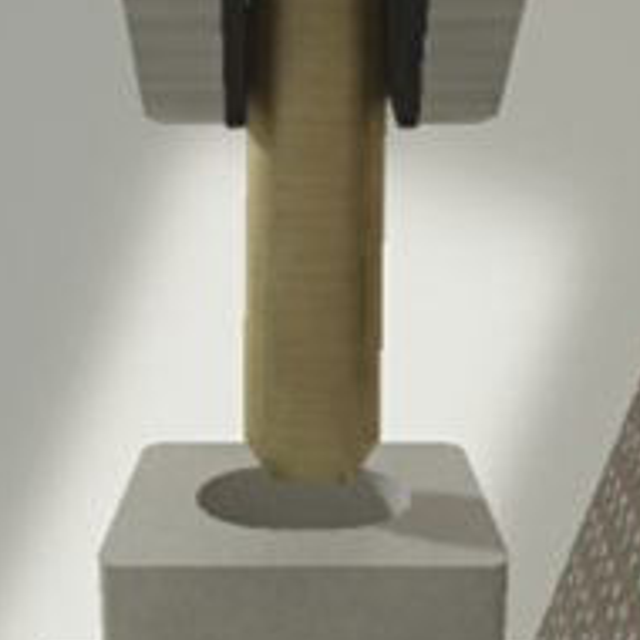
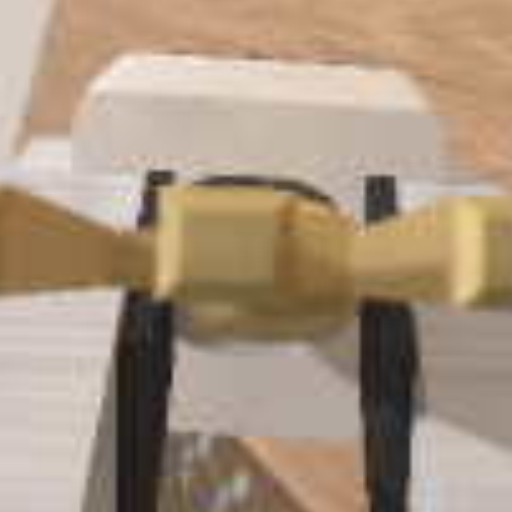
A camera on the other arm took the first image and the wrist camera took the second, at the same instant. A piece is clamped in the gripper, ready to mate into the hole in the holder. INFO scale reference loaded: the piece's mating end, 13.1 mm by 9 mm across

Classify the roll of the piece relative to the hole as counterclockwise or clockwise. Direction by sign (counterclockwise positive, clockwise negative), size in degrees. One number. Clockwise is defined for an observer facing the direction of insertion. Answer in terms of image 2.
+2

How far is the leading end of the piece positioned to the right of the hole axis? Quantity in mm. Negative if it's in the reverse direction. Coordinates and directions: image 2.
+0.8

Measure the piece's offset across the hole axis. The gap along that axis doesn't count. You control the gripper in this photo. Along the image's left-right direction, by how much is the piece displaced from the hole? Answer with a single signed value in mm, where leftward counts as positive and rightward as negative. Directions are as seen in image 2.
-0.8 mm

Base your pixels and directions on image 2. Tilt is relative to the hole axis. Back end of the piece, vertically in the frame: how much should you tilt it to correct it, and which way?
13°, down

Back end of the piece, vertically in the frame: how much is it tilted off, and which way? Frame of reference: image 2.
13°, up
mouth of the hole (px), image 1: (303, 494)
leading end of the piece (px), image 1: (311, 478)
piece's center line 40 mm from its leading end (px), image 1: (317, 50)
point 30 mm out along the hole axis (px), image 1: (303, 174)
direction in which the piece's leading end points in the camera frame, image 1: [-0.01, 1.00, 0.01]
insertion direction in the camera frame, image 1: [0.00, 0.97, 0.24]
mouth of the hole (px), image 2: (250, 265)
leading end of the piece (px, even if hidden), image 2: (258, 271)
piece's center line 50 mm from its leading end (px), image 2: (272, 269)
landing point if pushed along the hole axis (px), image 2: (258, 267)
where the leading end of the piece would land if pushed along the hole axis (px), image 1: (311, 495)
